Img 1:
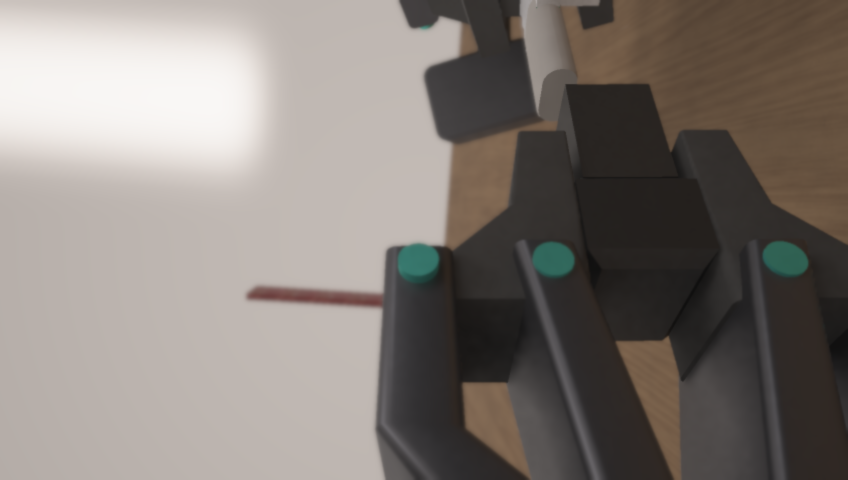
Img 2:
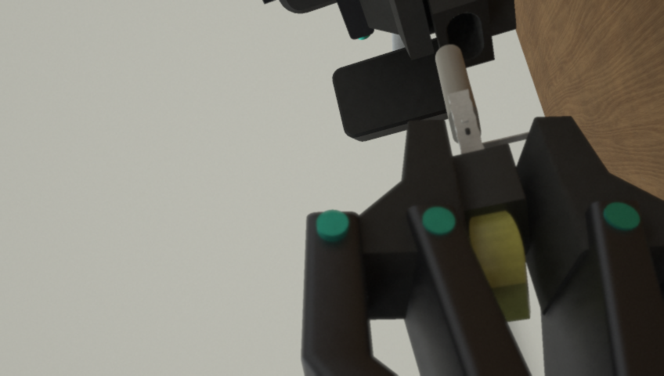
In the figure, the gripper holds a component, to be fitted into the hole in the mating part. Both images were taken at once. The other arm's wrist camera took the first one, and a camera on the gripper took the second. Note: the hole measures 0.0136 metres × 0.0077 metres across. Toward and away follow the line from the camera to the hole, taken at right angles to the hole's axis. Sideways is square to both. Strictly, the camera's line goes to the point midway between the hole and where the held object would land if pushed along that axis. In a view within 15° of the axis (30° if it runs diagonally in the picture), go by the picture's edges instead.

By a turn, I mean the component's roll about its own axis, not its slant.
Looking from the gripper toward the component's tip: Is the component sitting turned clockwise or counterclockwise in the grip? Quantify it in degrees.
17.4° counterclockwise
